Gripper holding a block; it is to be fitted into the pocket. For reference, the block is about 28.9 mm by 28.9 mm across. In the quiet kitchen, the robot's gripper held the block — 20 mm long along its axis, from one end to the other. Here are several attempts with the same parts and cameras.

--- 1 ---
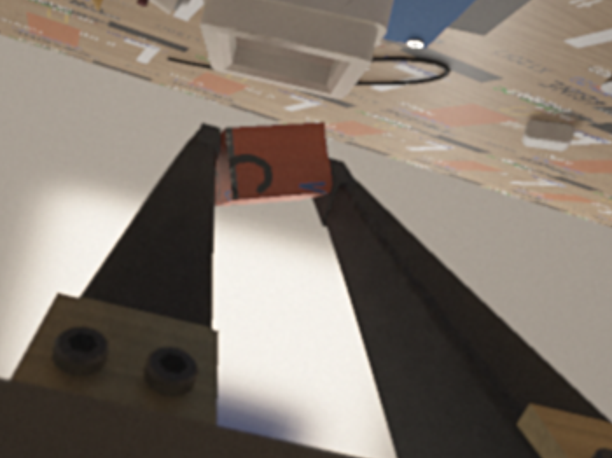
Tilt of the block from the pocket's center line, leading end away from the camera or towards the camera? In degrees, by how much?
1.6° away

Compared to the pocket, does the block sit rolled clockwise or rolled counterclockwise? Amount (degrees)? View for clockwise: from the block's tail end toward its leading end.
13.4° clockwise

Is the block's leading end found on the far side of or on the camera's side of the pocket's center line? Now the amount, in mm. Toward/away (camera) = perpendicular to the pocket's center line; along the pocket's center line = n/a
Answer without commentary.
6 mm to the far side
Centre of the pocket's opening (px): (280, 66)
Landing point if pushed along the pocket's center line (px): (278, 71)
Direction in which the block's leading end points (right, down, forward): [-0.09, -0.99, 0.12]

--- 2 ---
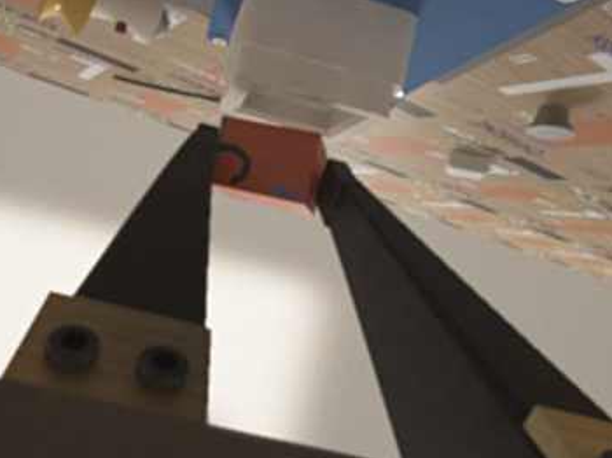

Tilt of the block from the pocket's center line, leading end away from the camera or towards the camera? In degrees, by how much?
0.0°

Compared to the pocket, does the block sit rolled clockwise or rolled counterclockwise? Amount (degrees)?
22.0° counterclockwise

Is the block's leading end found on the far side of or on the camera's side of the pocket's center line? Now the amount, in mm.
5 mm to the camera's side
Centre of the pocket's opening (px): (294, 114)
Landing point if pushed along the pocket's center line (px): (285, 107)
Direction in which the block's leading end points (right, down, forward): [0.24, -0.96, 0.14]

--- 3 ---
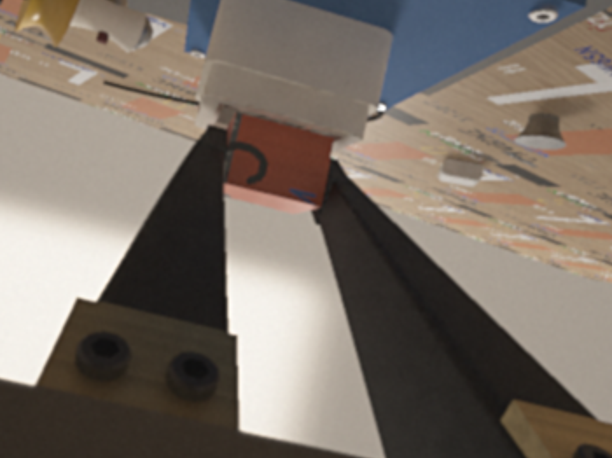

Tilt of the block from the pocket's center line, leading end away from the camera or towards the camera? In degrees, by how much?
2.2° away

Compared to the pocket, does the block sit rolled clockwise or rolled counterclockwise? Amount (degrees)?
0.0°
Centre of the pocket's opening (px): (269, 131)
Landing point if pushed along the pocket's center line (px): (275, 132)
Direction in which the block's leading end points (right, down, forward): [0.22, -0.96, 0.18]

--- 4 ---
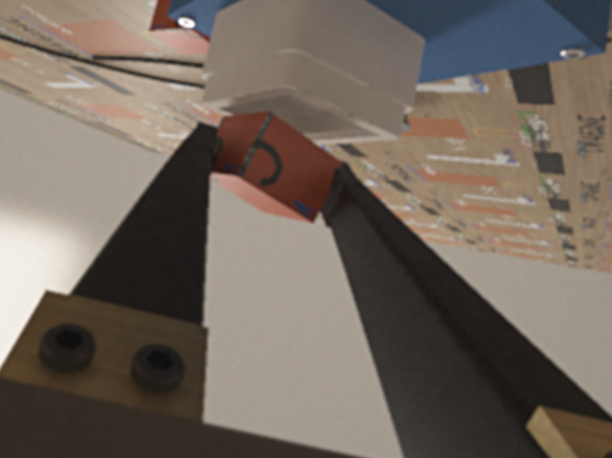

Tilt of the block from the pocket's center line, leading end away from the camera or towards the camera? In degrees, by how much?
3.7° away

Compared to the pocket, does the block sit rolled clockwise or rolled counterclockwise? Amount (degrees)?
4.8° counterclockwise

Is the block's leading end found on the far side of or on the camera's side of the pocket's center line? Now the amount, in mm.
1 mm to the far side
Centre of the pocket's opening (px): (296, 121)
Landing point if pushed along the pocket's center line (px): (284, 119)
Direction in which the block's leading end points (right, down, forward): [0.45, -0.87, 0.19]

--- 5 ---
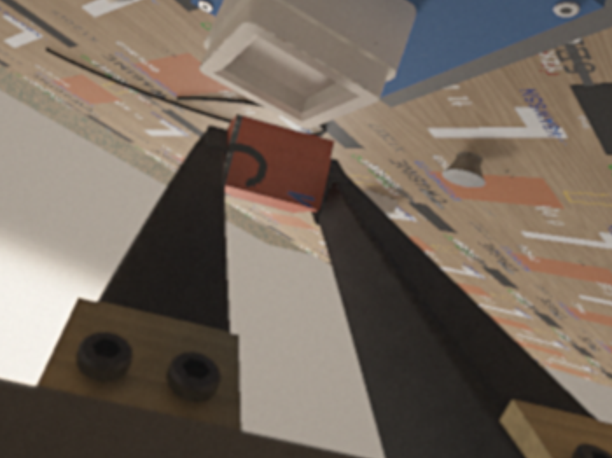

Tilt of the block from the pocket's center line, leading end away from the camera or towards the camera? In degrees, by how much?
7.0° towards

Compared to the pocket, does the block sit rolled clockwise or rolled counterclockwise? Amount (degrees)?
11.7° counterclockwise

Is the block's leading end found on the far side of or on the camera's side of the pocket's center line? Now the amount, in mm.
1 mm to the far side
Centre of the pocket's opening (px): (281, 83)
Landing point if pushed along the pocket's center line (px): (293, 90)
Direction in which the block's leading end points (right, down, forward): [0.24, -0.96, 0.14]

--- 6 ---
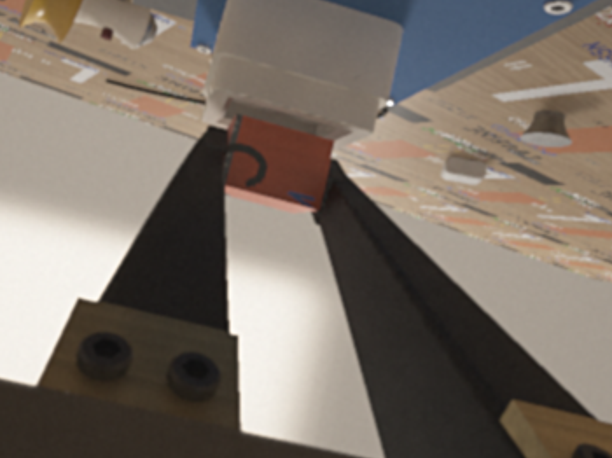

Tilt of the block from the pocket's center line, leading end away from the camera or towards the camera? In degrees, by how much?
0.0°

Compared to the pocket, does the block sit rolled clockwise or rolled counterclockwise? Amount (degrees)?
0.0°
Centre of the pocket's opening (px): (277, 126)
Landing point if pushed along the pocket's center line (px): (277, 126)
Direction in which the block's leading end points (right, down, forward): [0.24, -0.96, 0.14]
